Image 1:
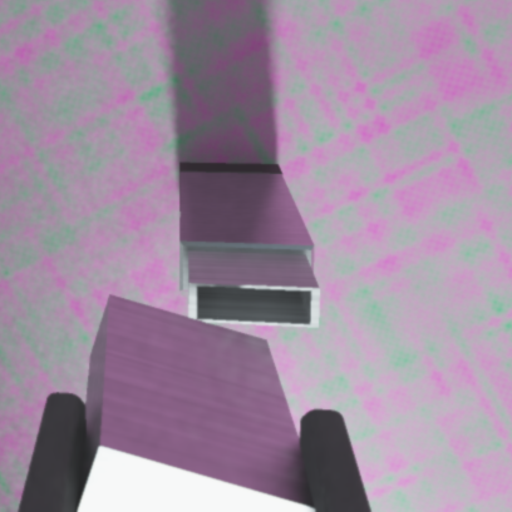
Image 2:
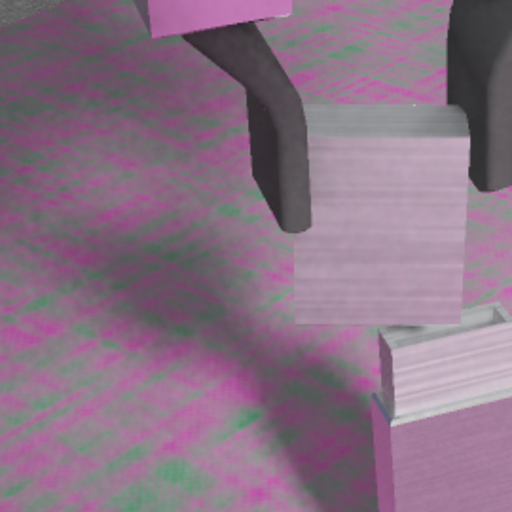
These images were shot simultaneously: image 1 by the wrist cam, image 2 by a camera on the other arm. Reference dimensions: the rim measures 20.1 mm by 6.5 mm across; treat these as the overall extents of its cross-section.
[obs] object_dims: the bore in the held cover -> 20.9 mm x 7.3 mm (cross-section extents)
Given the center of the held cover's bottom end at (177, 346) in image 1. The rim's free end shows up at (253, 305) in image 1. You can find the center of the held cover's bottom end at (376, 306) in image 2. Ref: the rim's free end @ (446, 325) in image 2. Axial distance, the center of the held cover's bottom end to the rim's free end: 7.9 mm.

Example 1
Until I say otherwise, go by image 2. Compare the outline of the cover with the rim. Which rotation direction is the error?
Clockwise
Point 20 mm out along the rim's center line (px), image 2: (441, 210)
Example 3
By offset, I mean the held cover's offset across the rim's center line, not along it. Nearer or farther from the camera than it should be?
nearer
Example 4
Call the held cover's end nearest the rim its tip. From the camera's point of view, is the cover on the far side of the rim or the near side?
The near side
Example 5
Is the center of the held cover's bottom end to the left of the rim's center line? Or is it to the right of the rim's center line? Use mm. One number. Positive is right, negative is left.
-10.4
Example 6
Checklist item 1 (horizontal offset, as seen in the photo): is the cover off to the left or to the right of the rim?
Left
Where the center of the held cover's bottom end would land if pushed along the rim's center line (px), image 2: (379, 351)
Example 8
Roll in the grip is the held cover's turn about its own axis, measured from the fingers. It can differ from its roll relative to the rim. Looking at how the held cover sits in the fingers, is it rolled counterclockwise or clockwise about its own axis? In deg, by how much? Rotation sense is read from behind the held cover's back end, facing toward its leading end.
Clockwise, 17°
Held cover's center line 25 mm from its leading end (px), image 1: (191, 478)
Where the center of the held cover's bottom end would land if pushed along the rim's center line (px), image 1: (177, 318)
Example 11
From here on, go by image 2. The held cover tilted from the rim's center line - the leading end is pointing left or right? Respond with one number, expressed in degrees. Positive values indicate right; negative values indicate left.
-4
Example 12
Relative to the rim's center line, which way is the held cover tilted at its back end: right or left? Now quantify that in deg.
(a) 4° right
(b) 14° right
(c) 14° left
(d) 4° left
a
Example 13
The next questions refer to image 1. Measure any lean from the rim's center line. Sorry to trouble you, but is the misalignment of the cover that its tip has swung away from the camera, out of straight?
No
